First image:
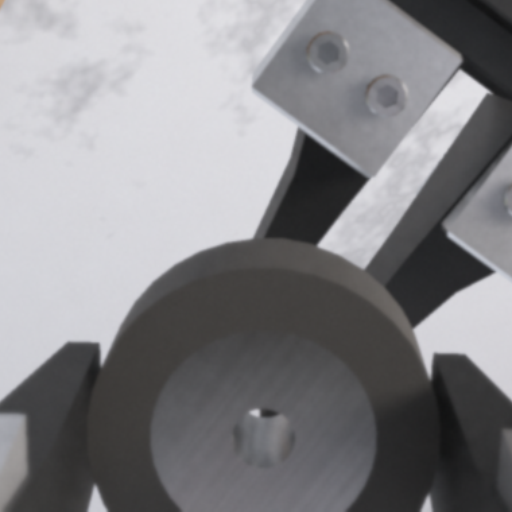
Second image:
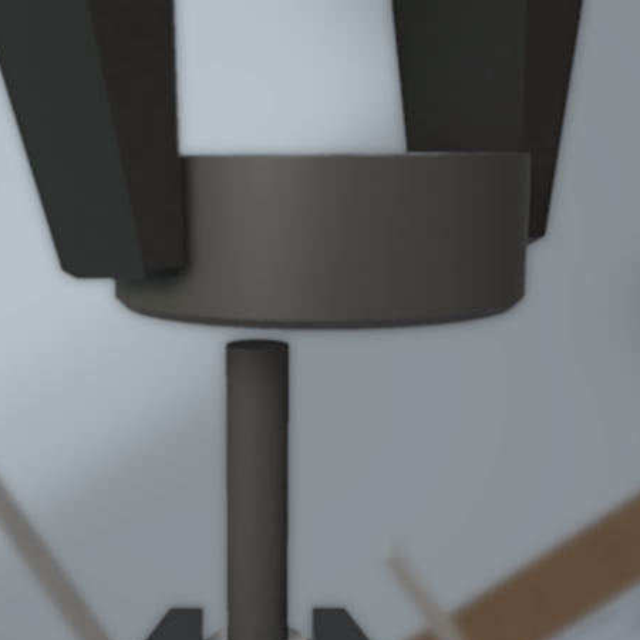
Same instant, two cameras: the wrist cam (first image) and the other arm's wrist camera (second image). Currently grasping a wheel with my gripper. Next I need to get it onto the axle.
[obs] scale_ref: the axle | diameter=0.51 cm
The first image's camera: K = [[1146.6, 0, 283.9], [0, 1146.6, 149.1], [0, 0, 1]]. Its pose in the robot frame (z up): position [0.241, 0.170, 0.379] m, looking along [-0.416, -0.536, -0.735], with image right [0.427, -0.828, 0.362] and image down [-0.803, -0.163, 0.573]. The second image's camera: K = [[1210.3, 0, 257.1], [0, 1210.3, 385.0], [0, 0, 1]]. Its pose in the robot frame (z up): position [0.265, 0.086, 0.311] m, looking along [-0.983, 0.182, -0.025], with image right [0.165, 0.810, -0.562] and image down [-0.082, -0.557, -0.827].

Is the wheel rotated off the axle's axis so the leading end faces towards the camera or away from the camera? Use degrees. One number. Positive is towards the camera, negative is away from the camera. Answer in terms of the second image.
1
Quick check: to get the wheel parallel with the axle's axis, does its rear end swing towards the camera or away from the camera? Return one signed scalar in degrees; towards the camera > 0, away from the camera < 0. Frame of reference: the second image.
1
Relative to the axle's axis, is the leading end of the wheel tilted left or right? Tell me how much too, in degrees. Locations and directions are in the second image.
0°
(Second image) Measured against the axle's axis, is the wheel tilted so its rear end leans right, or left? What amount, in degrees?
0°
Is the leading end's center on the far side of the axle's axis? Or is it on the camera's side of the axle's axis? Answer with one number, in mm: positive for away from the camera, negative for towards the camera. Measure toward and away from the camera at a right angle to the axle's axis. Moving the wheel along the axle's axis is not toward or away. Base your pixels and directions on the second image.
-3.0
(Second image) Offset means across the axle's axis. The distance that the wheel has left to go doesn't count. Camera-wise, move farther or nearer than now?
Farther
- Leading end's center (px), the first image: (266, 391)
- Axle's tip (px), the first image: (284, 428)
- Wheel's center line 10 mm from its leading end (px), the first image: (263, 434)
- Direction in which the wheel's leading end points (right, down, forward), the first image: [0.01, -0.17, 0.99]
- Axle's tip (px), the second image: (257, 343)
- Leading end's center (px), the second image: (318, 302)
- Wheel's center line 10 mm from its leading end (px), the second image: (318, 166)
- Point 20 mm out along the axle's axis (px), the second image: (257, 80)
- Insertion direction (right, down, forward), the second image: [0.00, 0.98, 0.22]
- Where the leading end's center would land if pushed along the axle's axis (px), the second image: (317, 351)
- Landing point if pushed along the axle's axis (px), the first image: (266, 377)
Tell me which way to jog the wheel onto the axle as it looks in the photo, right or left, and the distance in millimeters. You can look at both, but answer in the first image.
Right, 1.8 millimeters
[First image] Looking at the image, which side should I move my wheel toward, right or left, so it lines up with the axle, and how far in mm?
Right, 1.8 mm
